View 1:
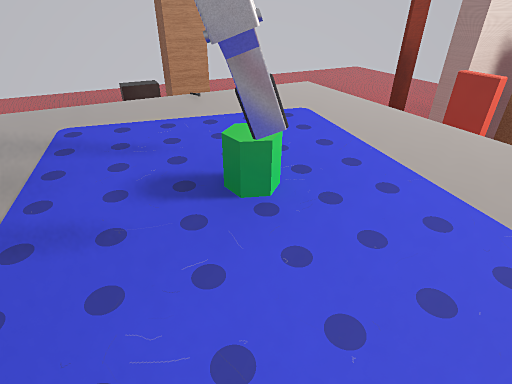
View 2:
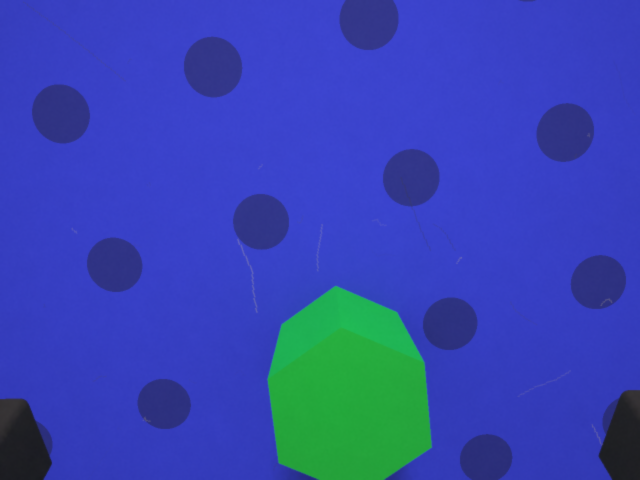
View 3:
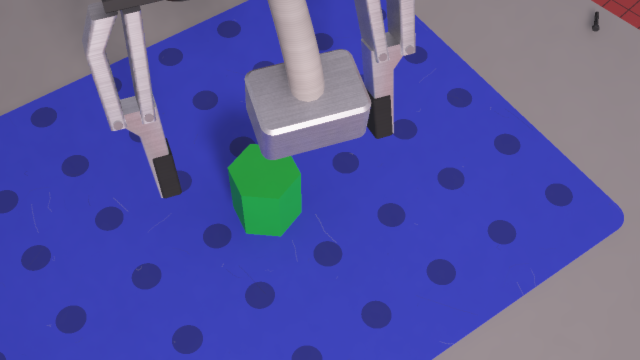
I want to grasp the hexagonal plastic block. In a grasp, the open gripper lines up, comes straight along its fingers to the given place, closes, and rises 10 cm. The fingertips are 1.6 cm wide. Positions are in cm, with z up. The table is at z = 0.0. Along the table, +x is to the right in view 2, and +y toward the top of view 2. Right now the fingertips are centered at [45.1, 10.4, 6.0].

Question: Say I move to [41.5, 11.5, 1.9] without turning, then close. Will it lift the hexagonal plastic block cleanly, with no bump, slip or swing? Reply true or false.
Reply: false

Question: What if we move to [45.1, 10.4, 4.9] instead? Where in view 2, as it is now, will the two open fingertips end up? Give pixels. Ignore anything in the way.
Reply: [71, 404] and [576, 397]

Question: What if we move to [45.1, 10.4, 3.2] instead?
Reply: [106, 372] and [541, 366]
